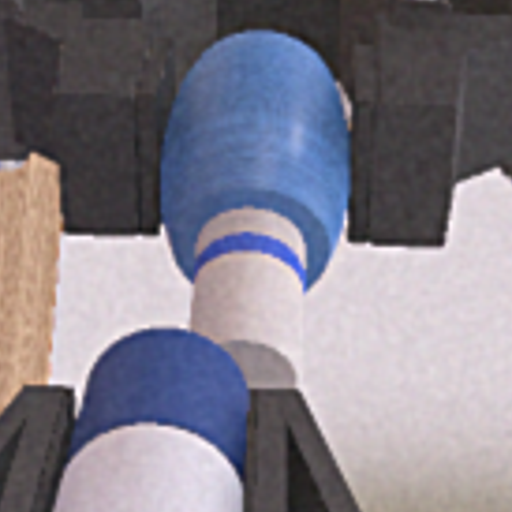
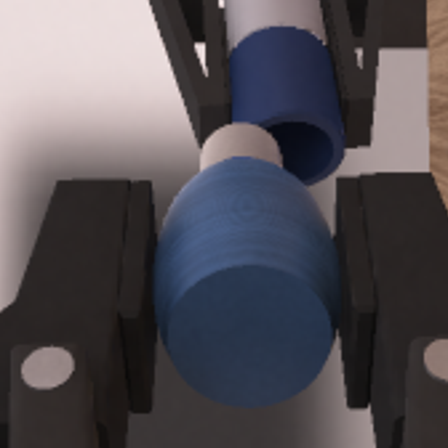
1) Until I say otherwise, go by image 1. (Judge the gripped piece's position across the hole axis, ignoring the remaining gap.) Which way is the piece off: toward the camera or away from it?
Toward the camera, 2.1 mm.
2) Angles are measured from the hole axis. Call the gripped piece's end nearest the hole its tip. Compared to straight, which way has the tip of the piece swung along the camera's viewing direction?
Away from the camera
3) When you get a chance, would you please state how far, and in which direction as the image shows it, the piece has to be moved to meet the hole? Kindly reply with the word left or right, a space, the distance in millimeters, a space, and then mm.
left 7.0 mm
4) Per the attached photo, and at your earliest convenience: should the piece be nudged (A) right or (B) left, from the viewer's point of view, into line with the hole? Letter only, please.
B
